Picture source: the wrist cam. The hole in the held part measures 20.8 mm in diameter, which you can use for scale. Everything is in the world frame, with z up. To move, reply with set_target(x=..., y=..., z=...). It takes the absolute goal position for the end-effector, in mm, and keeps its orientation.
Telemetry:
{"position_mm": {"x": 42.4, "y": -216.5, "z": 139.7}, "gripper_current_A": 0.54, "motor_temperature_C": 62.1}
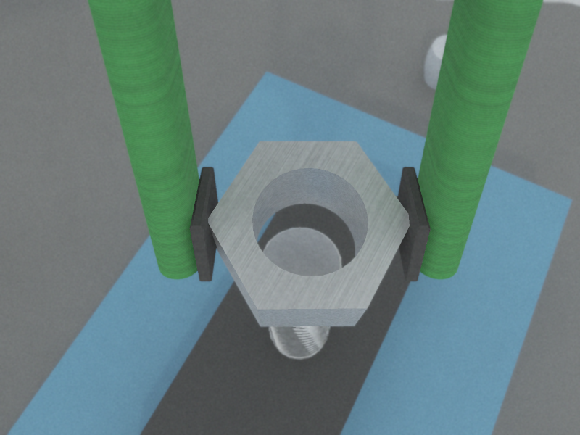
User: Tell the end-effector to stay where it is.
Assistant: set_target(x=42.4, y=-216.5, z=139.7)
